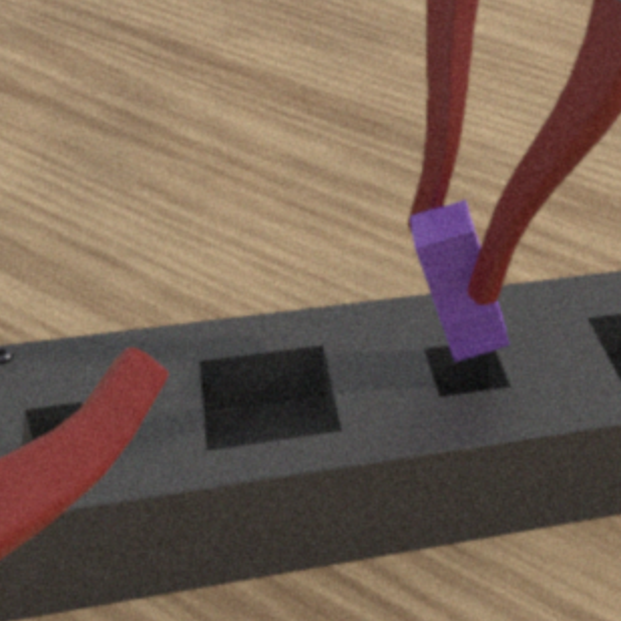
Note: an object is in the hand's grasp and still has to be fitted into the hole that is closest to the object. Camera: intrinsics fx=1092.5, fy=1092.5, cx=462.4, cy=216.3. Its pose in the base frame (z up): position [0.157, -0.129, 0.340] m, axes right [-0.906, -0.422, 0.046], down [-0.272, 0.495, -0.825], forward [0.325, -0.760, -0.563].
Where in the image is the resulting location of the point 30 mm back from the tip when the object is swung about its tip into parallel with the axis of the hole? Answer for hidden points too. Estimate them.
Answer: (485, 241)
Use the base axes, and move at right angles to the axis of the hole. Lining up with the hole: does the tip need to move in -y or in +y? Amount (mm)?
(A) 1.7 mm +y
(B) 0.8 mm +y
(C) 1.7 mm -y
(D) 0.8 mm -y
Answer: A
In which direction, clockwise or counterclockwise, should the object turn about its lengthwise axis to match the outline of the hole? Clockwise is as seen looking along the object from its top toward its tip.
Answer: counterclockwise
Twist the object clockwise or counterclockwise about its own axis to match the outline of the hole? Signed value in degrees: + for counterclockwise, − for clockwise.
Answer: 7
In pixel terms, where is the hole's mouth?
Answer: (466, 367)
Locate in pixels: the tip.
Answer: (478, 336)
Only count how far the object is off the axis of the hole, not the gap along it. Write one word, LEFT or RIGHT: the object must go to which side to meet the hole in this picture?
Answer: LEFT
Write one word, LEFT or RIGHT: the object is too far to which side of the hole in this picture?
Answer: RIGHT
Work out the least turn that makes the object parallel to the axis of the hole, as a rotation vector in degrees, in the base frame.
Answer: [7, -16, 0]
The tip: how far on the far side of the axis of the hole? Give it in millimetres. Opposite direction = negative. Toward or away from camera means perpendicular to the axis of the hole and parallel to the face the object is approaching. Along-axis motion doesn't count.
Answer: 0.8
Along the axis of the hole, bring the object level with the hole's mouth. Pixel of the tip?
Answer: (476, 366)
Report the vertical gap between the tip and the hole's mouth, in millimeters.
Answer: 10.0 mm
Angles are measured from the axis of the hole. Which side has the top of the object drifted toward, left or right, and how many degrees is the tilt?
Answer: Left, 18°
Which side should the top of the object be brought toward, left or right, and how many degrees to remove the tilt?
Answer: Right, 18°
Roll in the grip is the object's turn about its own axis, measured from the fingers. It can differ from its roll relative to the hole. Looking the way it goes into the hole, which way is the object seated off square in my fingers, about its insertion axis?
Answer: Clockwise
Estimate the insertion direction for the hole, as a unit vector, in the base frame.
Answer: [0.00, 0.00, -1.00]
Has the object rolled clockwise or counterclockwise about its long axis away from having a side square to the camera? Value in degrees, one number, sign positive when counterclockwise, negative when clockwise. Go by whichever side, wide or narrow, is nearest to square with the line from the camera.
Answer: -3
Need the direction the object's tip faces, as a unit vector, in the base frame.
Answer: [-0.28, -0.11, -0.95]
